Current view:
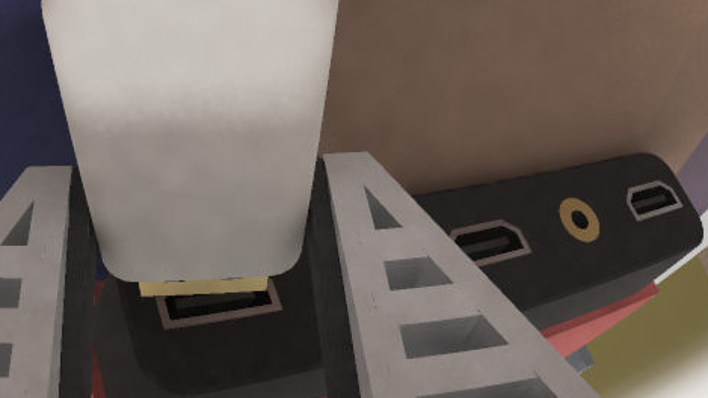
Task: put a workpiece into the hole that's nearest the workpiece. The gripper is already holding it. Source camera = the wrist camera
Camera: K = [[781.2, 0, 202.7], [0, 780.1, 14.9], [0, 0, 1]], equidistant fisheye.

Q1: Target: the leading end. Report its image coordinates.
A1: (203, 277)
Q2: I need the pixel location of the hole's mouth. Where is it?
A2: (217, 295)
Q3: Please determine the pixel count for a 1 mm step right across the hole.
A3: 7.4
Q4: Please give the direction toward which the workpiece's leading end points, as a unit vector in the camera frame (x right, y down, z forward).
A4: [0.02, 0.72, 0.69]
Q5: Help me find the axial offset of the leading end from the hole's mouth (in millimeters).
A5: 12.2 mm
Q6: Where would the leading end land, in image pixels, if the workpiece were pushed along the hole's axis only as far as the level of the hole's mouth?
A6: (176, 317)
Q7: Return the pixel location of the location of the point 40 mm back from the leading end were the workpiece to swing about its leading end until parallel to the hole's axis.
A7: (348, 44)
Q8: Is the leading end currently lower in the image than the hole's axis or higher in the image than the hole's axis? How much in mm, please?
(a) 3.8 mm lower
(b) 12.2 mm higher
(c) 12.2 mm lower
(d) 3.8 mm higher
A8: a
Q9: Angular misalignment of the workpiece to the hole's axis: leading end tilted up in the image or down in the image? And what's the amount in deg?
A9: down, 1°
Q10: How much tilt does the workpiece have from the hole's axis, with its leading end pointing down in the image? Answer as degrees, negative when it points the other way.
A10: 1
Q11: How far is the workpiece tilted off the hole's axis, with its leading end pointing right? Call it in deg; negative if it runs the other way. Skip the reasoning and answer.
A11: 17
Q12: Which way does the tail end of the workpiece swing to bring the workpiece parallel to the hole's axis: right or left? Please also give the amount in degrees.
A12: right, 17°
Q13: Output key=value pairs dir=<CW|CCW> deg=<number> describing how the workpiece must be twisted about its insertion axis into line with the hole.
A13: dir=CCW deg=14
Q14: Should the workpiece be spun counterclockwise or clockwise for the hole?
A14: Counterclockwise
